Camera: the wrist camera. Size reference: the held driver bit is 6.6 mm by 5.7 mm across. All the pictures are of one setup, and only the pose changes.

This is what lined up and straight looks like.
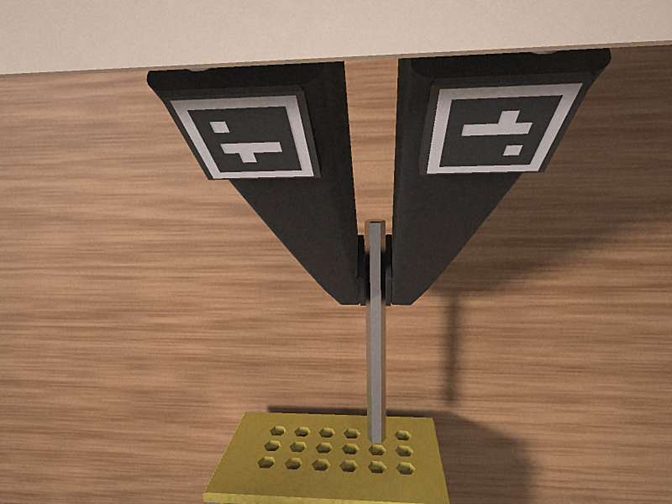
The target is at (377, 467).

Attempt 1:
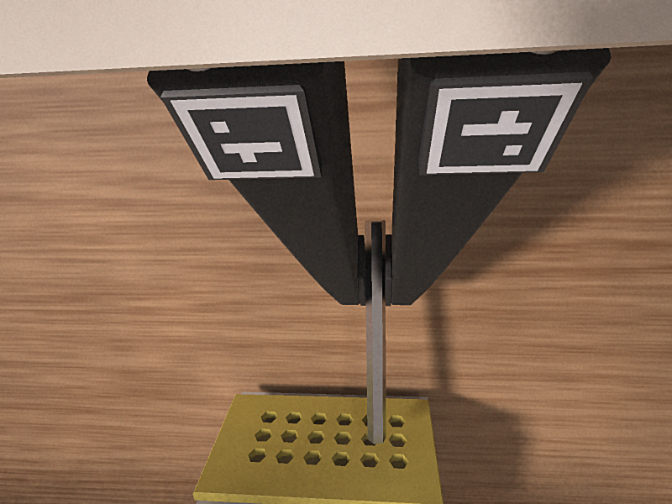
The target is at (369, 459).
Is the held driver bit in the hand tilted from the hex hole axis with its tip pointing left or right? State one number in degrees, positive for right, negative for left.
0
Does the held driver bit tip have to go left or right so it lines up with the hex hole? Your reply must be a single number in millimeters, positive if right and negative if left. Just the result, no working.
-2.6
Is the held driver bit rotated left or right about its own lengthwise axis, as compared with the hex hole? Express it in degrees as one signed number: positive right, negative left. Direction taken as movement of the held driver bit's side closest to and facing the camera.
10
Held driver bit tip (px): (376, 439)
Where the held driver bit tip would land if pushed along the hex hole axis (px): (376, 452)
